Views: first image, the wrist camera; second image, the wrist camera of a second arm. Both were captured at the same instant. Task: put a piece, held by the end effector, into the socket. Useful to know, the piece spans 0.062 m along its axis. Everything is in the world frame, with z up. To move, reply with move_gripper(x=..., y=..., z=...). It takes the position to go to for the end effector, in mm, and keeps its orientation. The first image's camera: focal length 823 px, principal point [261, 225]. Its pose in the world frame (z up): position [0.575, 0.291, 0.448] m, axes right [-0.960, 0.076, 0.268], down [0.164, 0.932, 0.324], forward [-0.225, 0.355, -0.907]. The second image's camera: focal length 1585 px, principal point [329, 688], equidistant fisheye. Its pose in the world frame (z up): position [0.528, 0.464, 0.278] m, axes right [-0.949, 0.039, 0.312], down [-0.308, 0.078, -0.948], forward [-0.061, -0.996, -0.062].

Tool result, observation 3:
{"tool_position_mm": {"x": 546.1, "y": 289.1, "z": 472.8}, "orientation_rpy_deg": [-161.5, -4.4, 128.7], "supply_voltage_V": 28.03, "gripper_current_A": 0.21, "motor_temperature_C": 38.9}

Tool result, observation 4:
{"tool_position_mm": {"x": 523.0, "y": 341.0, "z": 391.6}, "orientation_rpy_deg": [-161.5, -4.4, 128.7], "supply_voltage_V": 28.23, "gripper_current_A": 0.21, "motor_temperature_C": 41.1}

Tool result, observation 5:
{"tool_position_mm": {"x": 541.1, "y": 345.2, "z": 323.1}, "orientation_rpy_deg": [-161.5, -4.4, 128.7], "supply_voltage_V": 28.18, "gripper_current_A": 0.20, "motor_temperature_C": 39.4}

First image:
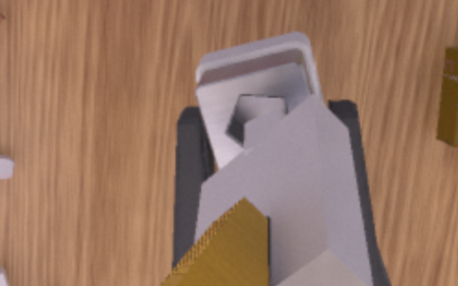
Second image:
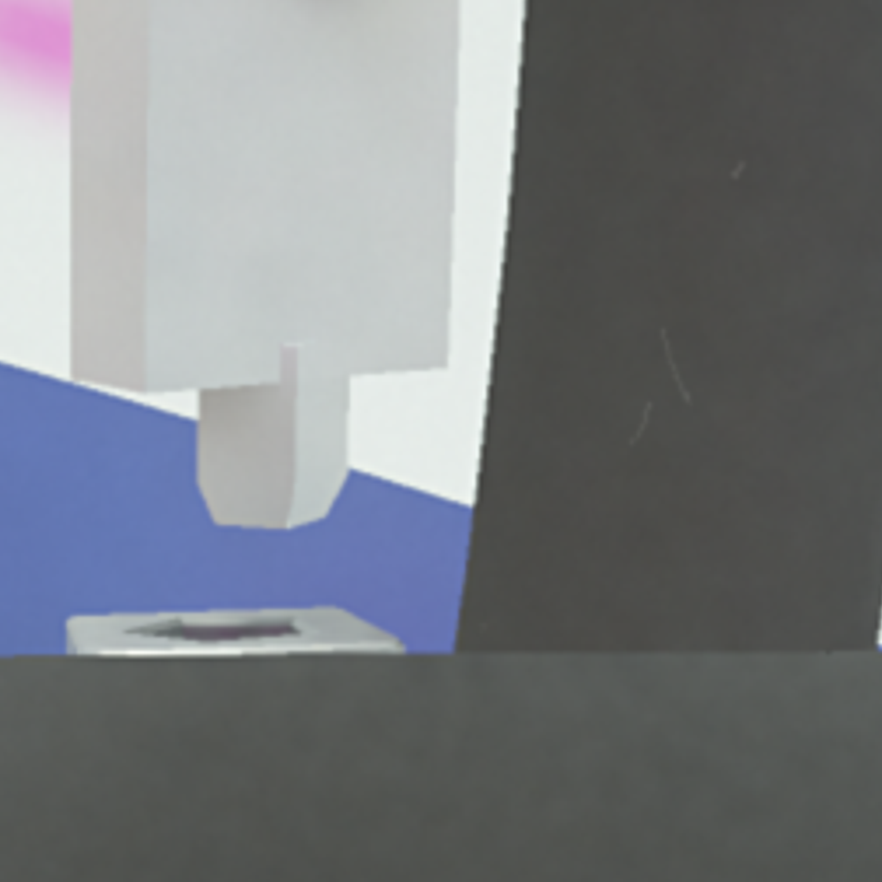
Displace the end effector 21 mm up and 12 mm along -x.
move_gripper(x=529.1, y=345.2, z=344.1)
